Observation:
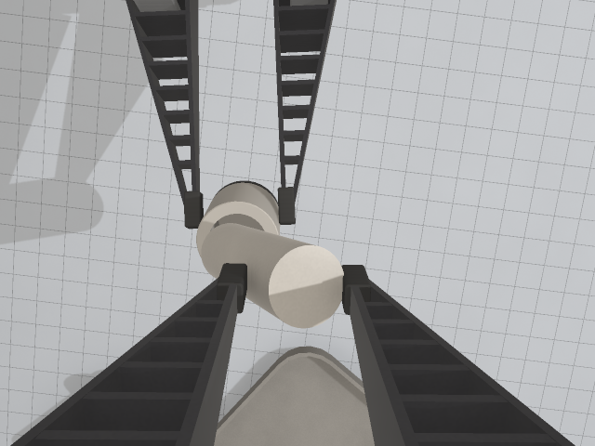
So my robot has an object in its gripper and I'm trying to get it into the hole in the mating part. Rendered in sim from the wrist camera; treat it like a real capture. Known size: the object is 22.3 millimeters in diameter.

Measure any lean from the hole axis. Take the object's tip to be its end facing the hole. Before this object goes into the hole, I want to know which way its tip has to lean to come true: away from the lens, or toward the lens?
Toward the lens

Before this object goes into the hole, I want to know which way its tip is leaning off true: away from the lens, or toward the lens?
Away from the lens

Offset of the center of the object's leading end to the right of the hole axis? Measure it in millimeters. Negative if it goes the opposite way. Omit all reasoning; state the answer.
-2.1

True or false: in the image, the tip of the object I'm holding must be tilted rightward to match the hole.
True

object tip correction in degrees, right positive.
19
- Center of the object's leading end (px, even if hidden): (229, 251)
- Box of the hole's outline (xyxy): [208, 213, 266, 268]
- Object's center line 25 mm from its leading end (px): (250, 261)
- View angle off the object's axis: 18 deg
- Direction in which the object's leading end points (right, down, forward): [-0.41, -0.08, 0.91]
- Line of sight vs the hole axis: 20 deg
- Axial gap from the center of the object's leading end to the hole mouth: 11.9 mm
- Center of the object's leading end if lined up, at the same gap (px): (234, 251)
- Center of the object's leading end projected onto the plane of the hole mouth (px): (232, 241)
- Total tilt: 26 deg
